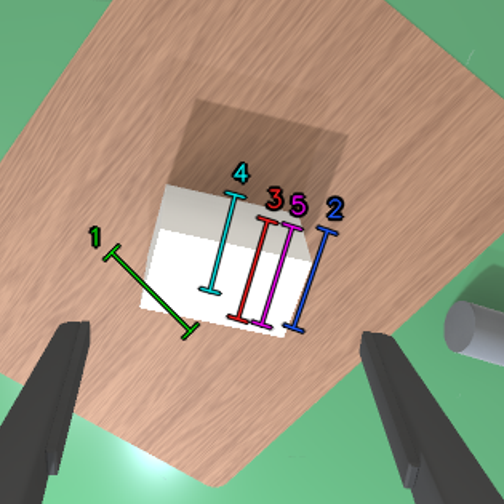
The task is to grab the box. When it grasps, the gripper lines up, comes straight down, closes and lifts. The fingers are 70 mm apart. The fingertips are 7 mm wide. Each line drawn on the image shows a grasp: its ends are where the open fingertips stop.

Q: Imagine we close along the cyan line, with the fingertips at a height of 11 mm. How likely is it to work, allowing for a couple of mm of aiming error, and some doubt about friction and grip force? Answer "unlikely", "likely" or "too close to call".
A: likely
